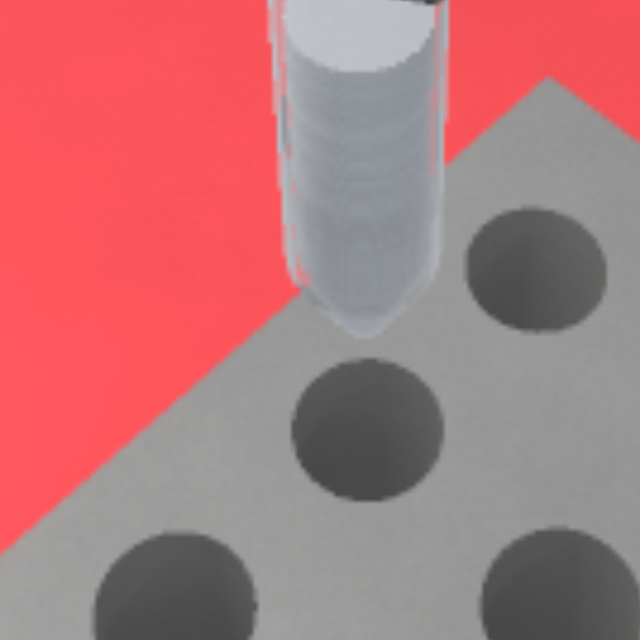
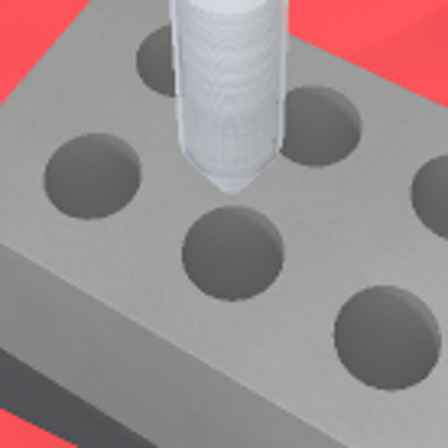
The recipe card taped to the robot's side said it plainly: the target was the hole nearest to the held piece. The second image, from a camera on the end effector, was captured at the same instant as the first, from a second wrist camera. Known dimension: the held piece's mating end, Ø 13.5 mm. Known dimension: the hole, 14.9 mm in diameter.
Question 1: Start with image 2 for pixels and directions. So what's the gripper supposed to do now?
It's lined up and straight, so guide it straight in.
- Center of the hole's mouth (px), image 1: (367, 428)
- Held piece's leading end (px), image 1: (364, 322)
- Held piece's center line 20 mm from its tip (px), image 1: (362, 195)
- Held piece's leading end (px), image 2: (231, 182)
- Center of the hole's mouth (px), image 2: (233, 252)
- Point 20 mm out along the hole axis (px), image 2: (231, 178)
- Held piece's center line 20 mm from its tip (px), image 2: (230, 97)
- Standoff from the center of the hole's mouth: 1.9 cm
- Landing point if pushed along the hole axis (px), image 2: (233, 253)
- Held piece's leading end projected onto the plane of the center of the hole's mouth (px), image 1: (365, 427)
